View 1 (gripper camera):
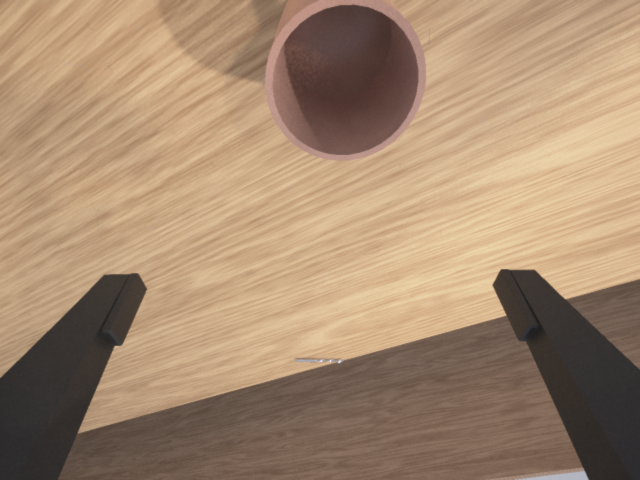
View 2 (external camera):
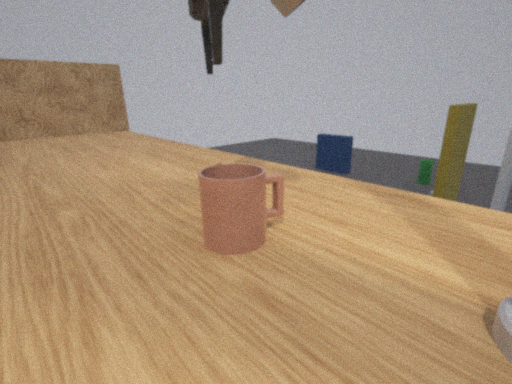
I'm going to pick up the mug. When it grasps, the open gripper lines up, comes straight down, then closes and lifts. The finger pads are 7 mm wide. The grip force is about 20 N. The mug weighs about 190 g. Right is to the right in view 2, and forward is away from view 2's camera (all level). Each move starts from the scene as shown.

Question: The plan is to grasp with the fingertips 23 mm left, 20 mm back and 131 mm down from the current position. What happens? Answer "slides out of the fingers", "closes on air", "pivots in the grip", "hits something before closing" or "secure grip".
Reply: slides out of the fingers

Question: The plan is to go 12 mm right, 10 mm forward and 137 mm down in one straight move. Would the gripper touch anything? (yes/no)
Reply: yes

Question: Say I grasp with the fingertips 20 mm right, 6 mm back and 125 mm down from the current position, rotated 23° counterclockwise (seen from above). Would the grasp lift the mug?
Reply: Yes
